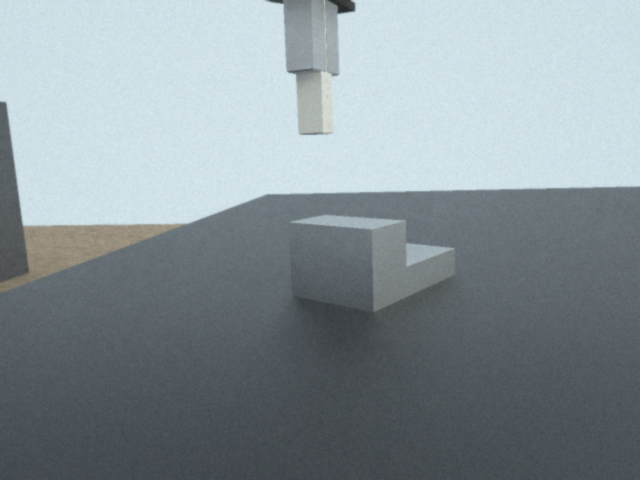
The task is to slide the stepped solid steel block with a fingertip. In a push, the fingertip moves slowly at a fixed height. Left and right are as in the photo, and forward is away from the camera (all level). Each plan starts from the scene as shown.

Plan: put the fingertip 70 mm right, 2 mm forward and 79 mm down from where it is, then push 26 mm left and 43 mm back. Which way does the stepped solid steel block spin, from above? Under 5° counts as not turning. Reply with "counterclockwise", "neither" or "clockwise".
neither

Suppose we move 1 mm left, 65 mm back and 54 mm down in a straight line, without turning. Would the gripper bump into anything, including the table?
Yes.

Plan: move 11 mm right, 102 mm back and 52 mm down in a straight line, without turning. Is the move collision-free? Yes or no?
No
